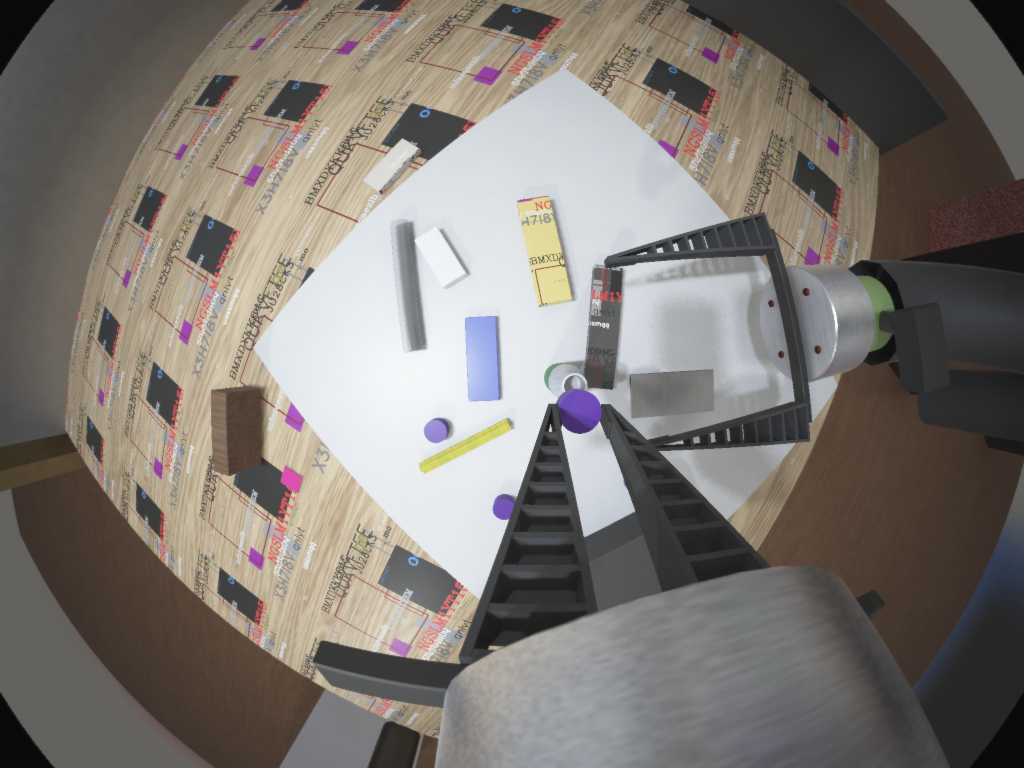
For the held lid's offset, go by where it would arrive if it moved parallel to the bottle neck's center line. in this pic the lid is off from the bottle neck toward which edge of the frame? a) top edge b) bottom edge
b

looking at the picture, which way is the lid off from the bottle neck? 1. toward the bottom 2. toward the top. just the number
1

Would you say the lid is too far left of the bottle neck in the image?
Yes

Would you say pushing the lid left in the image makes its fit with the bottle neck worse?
Yes

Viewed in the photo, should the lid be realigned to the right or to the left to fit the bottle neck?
Right
